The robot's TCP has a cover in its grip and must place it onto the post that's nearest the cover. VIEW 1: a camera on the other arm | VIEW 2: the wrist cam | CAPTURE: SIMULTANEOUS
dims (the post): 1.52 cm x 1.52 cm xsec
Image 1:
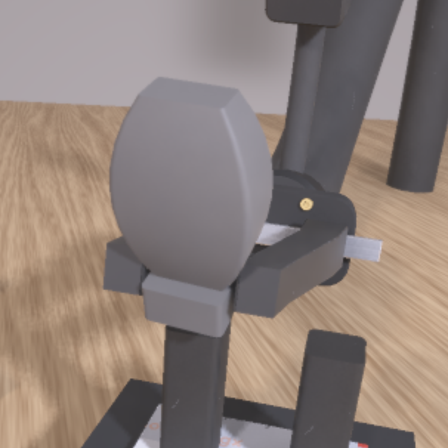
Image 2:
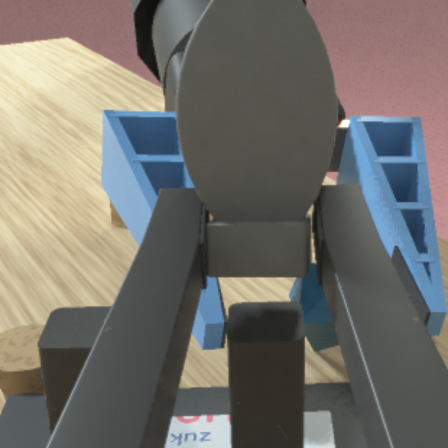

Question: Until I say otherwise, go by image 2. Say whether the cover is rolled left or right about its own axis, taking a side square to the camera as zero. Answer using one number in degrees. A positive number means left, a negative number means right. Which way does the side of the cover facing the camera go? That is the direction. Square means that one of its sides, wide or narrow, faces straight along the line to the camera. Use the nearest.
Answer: 6
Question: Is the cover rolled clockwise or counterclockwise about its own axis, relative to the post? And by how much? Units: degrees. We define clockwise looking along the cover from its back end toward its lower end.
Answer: clockwise, 6 deg
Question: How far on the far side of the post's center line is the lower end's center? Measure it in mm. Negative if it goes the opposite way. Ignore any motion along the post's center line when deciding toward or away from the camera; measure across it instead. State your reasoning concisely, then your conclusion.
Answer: Image 2: lower end at (261, 268), post at (265, 320)
Image 1: lower end at (196, 302), post at (199, 321)
Let g be the gap along the axis, d the offset away from image 2's camera, and s the offset to the right in image 2
s ≈ -0.6 mm
In image 2 it looks 10.6 mm out along the axis: 0.85 g + 0.52 d = 10.6
In image 1 it looks 4.6 mm out along the axis: 0.89 g - 0.44 d + 0.1 s = 4.6
Solving: g = 8.5 mm, d = 6.5 mm
Answer: 6.5
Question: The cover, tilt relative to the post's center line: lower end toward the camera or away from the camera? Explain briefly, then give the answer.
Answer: If it were straight, the cover would be seen about 62° from end-on
It's seen about 80° from end-on
Its back end leans 80 - 62 = 18° away from the camera, so its lower end points toward the camera
Answer: toward
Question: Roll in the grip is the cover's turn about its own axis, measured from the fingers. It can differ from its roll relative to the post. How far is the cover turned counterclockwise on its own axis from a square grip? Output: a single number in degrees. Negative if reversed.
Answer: -6
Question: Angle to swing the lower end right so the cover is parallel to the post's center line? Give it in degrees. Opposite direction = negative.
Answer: 0
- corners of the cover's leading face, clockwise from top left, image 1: (175, 270), (247, 287), (221, 339), (143, 319)
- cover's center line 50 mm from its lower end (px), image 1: (189, 111)
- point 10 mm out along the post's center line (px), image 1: (201, 287)
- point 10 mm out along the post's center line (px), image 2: (264, 277)
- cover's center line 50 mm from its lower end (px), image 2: (258, 20)
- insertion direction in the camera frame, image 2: [-0.01, 0.92, 0.38]
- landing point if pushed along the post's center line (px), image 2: (262, 304)
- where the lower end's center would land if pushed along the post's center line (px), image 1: (194, 333)
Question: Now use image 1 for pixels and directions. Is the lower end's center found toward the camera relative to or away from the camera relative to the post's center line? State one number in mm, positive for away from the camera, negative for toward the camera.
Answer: -6.4
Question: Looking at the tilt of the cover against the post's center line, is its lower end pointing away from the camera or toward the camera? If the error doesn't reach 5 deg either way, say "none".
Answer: away
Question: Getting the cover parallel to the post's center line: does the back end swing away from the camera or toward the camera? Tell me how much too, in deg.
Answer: away, 17 deg
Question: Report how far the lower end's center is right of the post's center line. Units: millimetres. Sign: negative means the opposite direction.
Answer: -1.0
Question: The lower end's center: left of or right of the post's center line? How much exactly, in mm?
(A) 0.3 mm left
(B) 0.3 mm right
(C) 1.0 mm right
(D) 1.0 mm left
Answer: D
